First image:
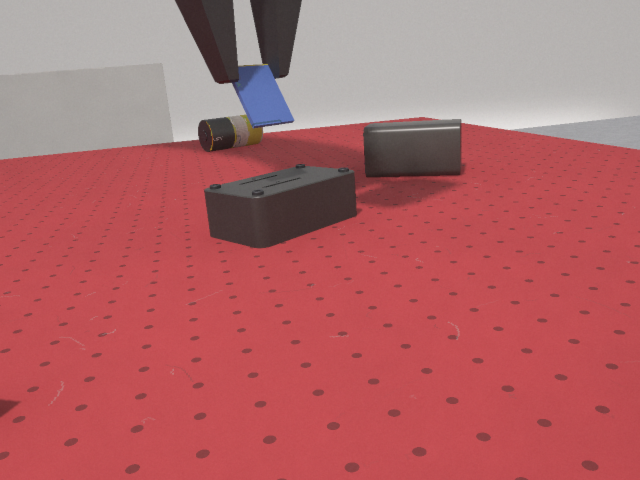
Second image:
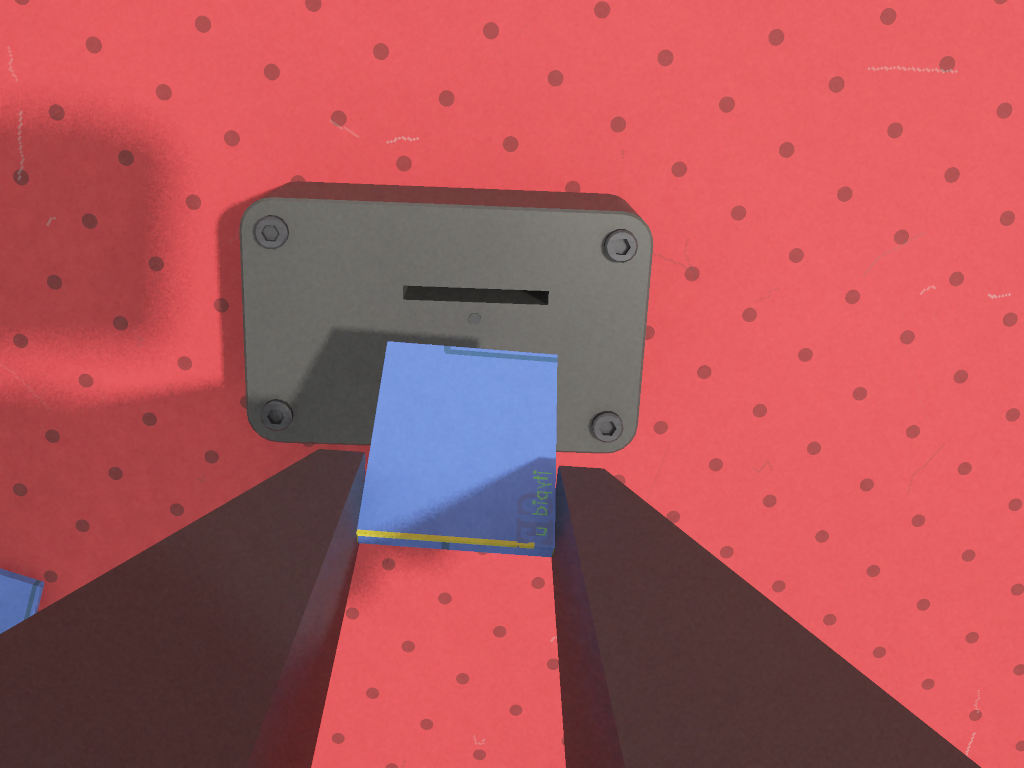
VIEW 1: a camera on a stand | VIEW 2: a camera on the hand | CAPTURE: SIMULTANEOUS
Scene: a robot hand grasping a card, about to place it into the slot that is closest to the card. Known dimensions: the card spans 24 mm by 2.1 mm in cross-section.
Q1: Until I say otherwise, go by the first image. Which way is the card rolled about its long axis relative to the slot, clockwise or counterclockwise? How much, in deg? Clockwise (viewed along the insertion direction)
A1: 2° clockwise
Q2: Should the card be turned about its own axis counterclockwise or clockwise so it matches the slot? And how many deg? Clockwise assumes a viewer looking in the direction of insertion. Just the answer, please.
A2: 2° counterclockwise
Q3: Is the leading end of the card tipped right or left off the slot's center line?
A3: right
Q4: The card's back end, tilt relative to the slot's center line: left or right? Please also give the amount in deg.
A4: 19° left
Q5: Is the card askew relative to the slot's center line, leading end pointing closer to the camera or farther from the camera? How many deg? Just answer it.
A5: 26° closer
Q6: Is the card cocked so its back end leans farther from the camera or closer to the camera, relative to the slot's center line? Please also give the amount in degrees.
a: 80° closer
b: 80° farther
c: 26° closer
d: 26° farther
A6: d
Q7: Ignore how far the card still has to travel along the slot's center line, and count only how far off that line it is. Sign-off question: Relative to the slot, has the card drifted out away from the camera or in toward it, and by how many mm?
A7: Out away from the camera, 1.5 mm
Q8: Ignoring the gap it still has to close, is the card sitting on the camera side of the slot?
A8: No
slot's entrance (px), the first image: (282, 182)
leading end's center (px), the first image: (274, 124)
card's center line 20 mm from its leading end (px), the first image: (257, 87)
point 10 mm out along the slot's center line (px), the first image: (280, 161)
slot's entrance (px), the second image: (475, 295)
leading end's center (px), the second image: (472, 352)
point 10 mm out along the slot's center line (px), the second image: (474, 309)
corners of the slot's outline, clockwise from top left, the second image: (403, 285), (548, 291), (548, 305), (402, 299)
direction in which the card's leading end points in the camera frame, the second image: [0.04, -0.76, 0.65]
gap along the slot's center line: 27.5 mm
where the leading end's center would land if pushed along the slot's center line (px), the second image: (475, 306)
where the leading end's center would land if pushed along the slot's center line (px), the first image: (280, 182)
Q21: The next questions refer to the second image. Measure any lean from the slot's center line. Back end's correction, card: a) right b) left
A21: a
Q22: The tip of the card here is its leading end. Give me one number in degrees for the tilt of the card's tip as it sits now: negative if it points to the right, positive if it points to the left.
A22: -3°
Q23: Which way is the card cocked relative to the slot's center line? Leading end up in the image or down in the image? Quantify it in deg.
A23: 32° up
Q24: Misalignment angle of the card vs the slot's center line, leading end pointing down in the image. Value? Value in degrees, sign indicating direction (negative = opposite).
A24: -32
